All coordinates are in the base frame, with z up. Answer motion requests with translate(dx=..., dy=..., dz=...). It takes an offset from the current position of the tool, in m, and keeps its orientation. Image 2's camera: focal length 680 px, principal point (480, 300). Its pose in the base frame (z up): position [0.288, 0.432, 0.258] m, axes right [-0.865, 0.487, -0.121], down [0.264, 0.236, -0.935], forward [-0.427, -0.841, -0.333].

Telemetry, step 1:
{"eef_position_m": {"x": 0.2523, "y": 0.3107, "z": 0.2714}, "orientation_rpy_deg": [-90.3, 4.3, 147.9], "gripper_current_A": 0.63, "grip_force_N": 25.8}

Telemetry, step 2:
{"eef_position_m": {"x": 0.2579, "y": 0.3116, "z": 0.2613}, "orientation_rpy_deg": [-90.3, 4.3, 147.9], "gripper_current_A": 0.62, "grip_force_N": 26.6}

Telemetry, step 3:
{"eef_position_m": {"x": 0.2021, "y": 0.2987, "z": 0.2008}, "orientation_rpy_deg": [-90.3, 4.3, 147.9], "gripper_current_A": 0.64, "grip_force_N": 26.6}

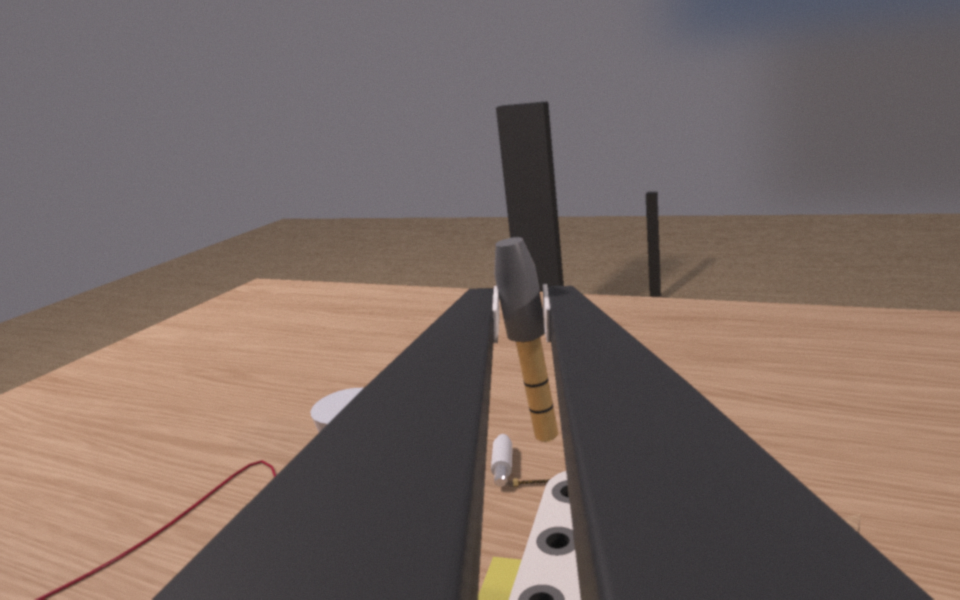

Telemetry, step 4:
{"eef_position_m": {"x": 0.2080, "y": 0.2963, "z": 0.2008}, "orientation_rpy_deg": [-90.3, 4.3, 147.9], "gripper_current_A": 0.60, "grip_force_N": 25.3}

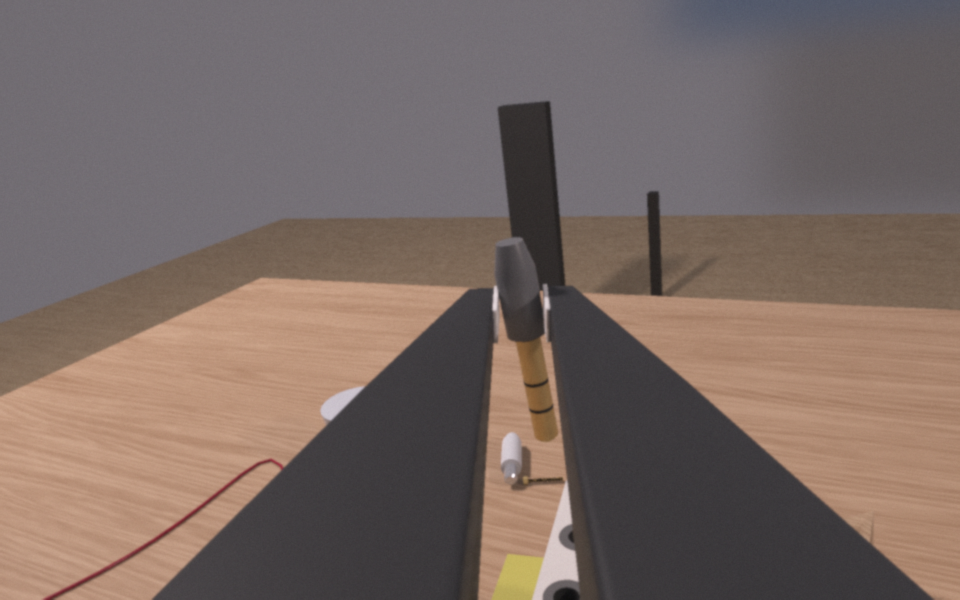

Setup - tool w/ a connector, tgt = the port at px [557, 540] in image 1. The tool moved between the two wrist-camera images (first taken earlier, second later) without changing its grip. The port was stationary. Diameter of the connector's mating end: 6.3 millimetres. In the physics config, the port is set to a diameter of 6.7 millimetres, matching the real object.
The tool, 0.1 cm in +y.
translate(dx=0.0000, dy=0.0010, dz=0.0000)
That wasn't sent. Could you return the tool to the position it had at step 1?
translate(dx=0.0443, dy=0.0144, dz=0.0706)
